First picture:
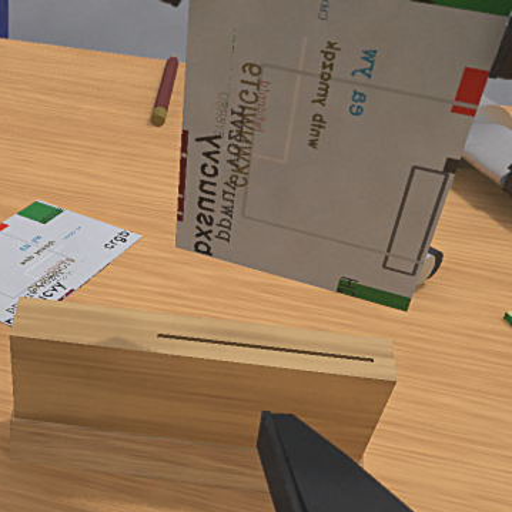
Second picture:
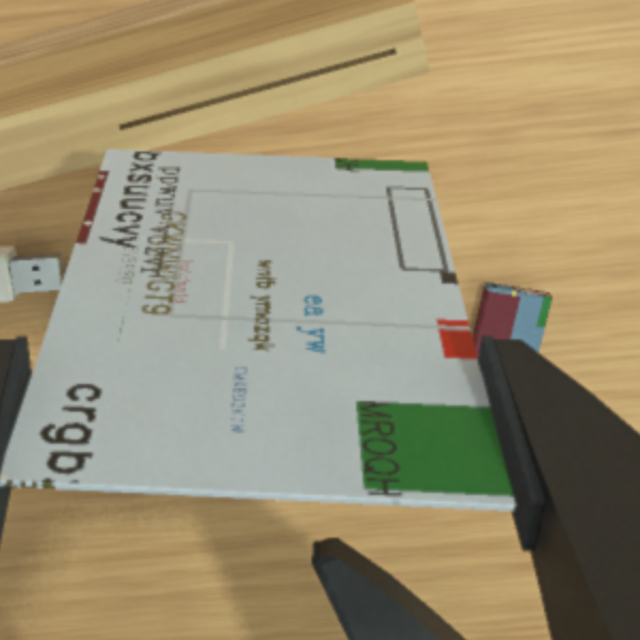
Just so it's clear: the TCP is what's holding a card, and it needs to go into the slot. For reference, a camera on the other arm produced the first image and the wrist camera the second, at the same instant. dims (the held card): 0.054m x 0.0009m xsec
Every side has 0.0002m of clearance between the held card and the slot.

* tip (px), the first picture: (286, 277)
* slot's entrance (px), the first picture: (264, 347)
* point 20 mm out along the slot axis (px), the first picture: (278, 292)
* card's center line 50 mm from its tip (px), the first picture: (322, 85)
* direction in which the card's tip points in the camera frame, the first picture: [0.06, 0.66, 0.75]
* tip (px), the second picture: (265, 157)
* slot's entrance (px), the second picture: (255, 89)
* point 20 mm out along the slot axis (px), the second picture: (258, 129)
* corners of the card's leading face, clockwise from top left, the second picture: (115, 149), (418, 160), (417, 165), (115, 154)
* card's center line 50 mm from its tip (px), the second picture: (260, 313)
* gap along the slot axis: 27 mm
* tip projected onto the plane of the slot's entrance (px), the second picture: (260, 100)
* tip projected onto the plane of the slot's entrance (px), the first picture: (265, 354)

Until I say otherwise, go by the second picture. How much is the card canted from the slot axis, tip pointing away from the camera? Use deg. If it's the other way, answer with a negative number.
-1

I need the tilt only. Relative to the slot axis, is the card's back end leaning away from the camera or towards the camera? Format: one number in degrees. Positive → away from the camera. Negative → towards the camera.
+1

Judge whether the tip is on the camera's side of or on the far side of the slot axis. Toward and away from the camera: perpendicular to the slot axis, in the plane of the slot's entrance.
far side

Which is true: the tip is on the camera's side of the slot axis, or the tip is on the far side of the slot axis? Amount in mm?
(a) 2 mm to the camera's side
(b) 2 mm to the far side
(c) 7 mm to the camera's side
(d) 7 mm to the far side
b

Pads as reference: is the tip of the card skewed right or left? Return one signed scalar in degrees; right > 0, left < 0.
+3

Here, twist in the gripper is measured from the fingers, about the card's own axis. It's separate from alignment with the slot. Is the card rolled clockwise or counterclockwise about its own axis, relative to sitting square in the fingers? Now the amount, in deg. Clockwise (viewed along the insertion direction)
clockwise, 1 deg

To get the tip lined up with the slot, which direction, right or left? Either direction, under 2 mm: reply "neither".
neither

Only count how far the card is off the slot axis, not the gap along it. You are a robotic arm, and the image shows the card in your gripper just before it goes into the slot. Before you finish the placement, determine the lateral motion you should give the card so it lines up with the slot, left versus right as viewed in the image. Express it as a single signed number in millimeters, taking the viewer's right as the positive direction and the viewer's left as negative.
-1 mm

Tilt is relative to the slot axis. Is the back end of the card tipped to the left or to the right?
left

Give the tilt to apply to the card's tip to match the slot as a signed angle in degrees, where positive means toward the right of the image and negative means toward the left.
-3°

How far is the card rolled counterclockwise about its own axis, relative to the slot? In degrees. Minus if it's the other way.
-17

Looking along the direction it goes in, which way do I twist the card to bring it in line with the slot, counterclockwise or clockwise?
Twist it 17° counterclockwise.

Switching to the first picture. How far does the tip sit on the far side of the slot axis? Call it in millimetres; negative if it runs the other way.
-2

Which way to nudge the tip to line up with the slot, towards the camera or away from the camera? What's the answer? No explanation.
away
